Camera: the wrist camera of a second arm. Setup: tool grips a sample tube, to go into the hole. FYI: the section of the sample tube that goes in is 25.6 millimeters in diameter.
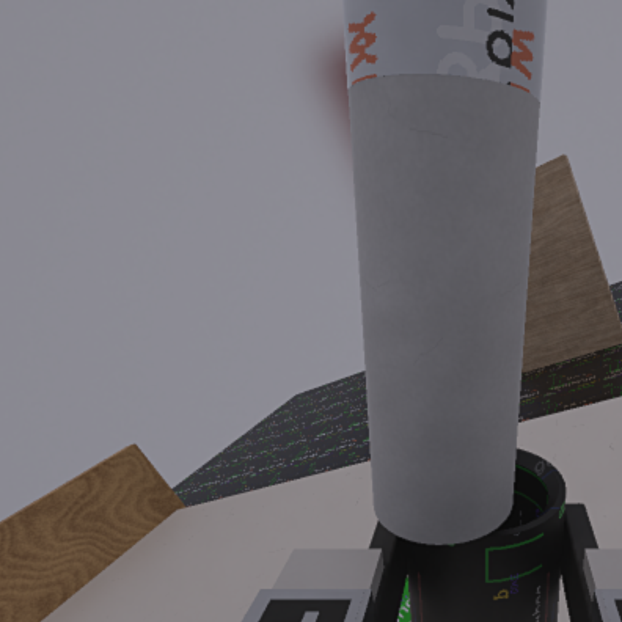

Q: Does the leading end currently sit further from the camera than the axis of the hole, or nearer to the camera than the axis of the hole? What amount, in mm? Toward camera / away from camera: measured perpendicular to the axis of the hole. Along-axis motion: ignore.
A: 7 mm nearer
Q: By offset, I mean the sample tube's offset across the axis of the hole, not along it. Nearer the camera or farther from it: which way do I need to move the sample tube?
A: Farther from it.
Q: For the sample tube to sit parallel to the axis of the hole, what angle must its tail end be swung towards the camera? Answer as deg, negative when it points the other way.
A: -1.3
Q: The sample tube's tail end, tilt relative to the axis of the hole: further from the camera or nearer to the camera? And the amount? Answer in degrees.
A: 1.3 degrees nearer
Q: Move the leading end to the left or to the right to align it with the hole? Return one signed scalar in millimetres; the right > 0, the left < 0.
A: 8
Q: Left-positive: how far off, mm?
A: 8 mm
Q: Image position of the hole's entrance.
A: [483, 482]
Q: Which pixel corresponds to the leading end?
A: [444, 500]
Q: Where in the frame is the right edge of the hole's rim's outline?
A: [547, 480]
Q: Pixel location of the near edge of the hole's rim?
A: [487, 523]
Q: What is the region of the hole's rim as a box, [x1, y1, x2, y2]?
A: [418, 451, 549, 523]
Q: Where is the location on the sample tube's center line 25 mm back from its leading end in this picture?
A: [444, 375]
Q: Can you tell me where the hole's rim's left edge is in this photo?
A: [418, 484]
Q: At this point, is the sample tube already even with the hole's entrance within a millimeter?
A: Yes
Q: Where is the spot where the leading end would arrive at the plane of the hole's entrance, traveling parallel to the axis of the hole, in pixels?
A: [444, 503]
